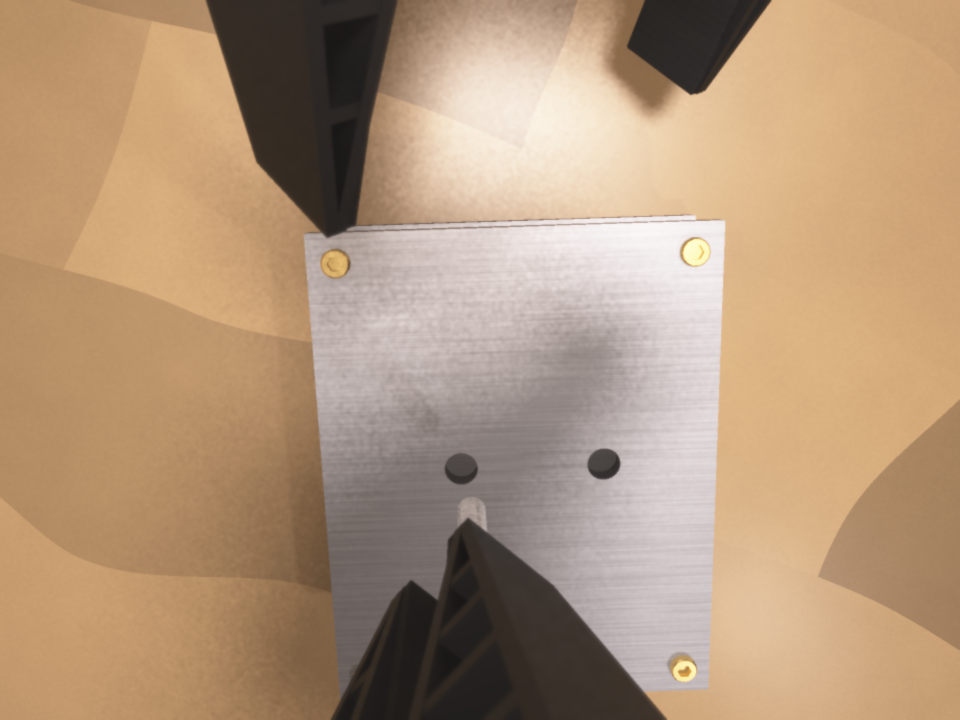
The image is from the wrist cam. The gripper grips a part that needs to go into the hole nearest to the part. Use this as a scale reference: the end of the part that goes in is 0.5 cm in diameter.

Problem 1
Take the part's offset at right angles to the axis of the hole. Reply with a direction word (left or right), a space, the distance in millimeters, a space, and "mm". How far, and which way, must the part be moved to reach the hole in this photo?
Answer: left 2.0 mm

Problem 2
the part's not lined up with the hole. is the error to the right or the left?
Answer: to the right

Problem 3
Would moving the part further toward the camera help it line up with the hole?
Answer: Yes

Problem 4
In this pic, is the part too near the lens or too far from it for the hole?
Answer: Too far

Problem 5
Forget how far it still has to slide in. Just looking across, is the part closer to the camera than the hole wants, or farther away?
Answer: farther away
